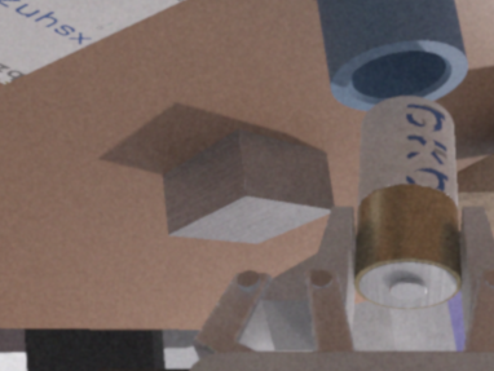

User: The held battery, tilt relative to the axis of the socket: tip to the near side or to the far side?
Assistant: Far side
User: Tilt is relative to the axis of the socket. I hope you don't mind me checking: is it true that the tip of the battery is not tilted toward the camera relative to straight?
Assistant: Yes
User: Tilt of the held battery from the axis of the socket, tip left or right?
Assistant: Right
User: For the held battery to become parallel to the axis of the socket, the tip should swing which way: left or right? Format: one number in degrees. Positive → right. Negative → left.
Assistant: -8
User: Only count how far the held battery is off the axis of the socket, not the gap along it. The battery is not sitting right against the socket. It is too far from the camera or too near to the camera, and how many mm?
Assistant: Too far from the camera, by 6 mm.
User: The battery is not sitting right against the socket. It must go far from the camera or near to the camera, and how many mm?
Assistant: Near to the camera, by 6 mm.
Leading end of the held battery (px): (407, 128)
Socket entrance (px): (399, 79)
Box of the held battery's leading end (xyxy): [361, 95, 453, 158]
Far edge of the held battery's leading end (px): (410, 158)
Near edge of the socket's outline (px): (395, 55)
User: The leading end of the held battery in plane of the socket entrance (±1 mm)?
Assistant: No
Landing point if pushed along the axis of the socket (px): (400, 89)
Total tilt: 21°
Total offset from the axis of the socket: 6 mm
